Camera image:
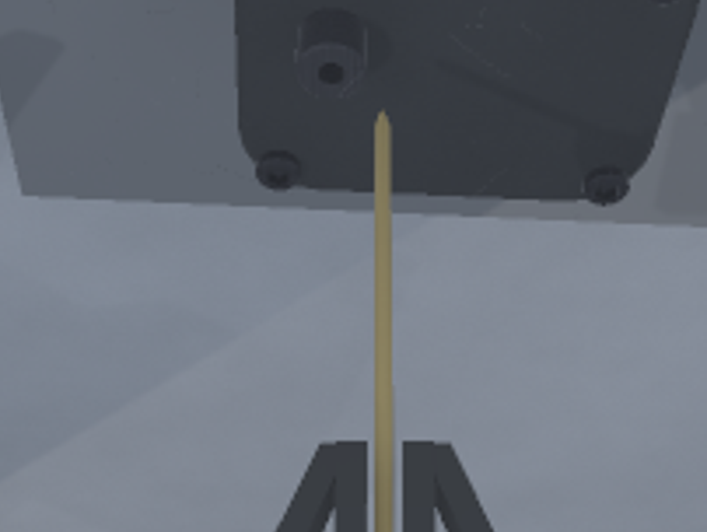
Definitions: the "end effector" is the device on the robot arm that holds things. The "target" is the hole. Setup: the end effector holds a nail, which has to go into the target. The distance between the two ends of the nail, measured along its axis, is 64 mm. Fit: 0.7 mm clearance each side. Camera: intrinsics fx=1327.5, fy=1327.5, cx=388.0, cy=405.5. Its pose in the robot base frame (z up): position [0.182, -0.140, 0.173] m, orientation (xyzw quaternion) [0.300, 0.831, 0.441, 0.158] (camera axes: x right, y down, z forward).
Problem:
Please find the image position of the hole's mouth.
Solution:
(331, 73)
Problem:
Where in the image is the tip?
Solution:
(382, 110)
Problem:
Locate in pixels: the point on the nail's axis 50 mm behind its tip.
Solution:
(384, 471)
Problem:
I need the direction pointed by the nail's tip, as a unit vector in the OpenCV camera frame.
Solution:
[-0.01, -0.83, 0.56]
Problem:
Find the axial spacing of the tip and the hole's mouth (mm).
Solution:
6.1 mm
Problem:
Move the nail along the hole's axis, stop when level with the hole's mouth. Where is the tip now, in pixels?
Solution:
(382, 75)
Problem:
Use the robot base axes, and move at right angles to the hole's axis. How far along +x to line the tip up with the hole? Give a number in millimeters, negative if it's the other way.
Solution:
+4.6
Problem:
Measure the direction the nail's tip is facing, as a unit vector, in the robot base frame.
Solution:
[0.00, -0.01, -1.00]
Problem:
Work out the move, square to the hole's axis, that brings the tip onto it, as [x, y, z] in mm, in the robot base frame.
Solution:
[4.6, -4.2, 0.0]
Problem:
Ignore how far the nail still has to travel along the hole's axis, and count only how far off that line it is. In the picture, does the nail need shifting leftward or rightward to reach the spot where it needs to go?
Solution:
It needs shifting leftward.
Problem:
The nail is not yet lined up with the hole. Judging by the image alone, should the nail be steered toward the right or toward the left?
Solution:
Toward the left
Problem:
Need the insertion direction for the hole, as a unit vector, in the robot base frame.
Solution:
[0.00, 0.00, -1.00]
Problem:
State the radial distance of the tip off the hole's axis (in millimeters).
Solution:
6.2 mm
